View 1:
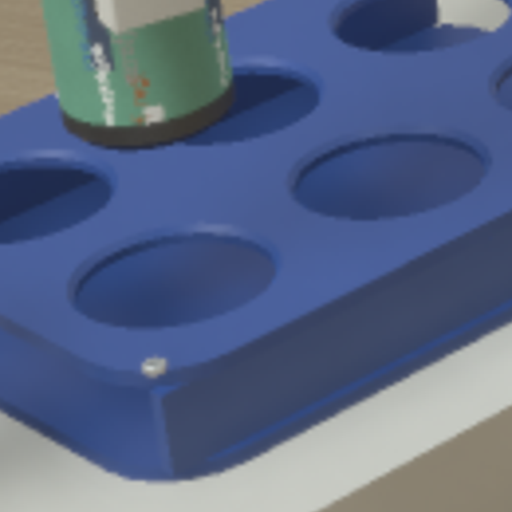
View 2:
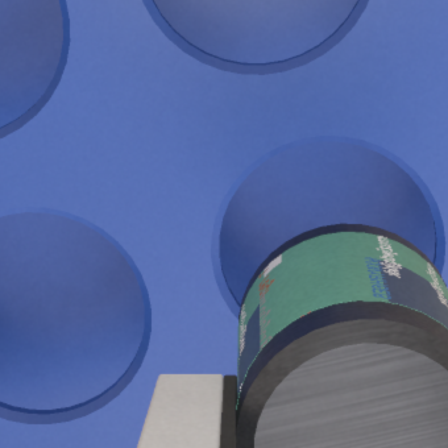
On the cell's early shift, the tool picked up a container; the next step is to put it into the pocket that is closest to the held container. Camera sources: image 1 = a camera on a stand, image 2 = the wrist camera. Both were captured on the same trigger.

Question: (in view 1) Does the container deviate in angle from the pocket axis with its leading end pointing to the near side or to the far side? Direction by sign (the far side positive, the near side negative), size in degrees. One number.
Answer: +0.3

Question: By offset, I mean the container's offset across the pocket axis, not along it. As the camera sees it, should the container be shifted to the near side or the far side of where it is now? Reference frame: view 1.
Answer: the far side

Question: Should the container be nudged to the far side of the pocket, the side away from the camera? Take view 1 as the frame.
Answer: Yes

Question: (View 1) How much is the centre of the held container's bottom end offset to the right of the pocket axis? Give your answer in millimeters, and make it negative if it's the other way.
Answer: +0.1
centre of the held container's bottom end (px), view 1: [150, 116]
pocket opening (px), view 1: [174, 274]
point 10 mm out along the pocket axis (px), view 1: [166, 224]
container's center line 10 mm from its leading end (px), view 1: [142, 64]
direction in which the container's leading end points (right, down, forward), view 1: [0.08, 0.91, 0.40]
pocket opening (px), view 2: [328, 249]
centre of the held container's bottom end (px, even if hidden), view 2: [345, 320]
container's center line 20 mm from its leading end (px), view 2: [355, 379]
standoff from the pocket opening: 31.3 mm
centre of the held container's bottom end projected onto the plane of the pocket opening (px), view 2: [332, 250]
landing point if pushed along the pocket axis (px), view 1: [175, 276]

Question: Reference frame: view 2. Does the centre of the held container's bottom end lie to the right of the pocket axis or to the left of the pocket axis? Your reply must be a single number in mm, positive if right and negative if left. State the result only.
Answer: +0.7

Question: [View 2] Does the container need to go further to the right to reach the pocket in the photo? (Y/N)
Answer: N
